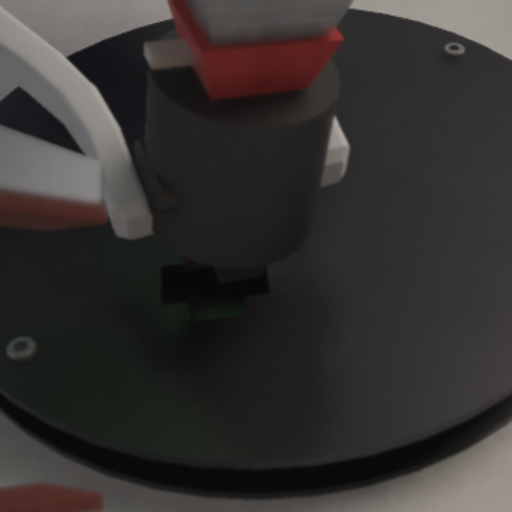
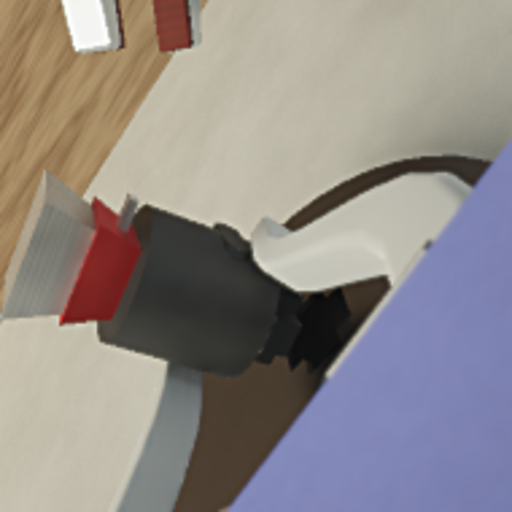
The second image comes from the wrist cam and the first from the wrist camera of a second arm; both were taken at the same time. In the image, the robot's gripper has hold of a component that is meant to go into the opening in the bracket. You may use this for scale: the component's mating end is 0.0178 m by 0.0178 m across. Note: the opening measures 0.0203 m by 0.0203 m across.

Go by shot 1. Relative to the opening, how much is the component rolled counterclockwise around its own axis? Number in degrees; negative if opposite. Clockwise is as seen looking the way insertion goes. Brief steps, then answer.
Across its tip, its midline runs from x=181, y=256 to x=267, y=241
Matched to the opening, that would run from x=178, y=247 to x=270, y=249
So it's rolled about 16° counterclockwise
Final answer: 16

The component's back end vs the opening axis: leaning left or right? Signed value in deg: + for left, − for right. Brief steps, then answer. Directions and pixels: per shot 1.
Tip at x=225, y=248
30 mm back along its center line: x=240, y=112
If it were straight, that would be at x=207, y=111
The difference has a component of 33.2 px right
At about 6.22 px/mm, that's 33.2 / 6.22 = 5.3 mm
Its back end leans asin(5.3 / 30) = 10° that way, so its tip points left
Final answer: -10

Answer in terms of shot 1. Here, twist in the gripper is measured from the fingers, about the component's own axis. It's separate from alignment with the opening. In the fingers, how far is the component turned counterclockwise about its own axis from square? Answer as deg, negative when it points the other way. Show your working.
Across its tip, its midline runs from x=181, y=256 to x=267, y=241
Square in the fingers, that would run from x=180, y=255 to x=268, y=241
So it's rolled about 1° counterclockwise
Final answer: 1
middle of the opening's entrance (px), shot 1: x=214, y=279
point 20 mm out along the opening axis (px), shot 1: x=202, y=198
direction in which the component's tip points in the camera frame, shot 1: [-0.16, 0.66, 0.73]
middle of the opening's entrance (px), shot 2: x=315, y=328
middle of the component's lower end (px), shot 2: x=282, y=323
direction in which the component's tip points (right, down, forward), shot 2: [0.89, 0.31, 0.35]
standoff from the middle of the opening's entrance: 7.6 mm
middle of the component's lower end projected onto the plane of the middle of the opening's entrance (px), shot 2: x=307, y=336
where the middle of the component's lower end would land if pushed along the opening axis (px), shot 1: x=229, y=277

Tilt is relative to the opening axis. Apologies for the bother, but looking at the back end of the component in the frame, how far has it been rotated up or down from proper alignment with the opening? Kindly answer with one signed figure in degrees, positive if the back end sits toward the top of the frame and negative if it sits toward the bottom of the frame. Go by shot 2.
-9°
